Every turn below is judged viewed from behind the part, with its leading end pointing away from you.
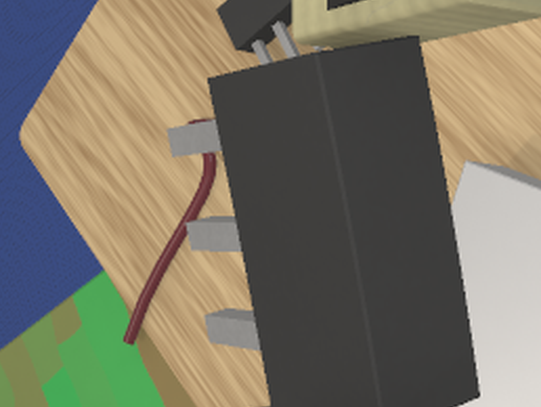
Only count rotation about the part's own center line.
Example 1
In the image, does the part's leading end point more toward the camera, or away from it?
away
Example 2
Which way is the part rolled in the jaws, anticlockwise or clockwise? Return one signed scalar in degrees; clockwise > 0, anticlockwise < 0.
-13
